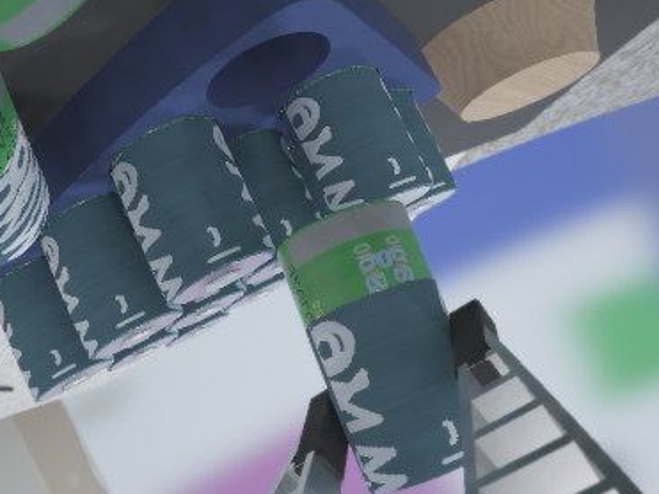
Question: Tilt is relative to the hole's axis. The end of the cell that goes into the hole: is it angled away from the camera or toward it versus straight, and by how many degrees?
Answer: Away from the camera, 8°

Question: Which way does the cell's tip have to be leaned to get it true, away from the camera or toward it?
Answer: Toward

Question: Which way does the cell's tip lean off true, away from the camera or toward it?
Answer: Away

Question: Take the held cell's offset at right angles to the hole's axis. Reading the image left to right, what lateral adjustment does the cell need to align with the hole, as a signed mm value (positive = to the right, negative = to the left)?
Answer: +1.1 mm

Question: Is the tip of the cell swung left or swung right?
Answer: It's swung right.
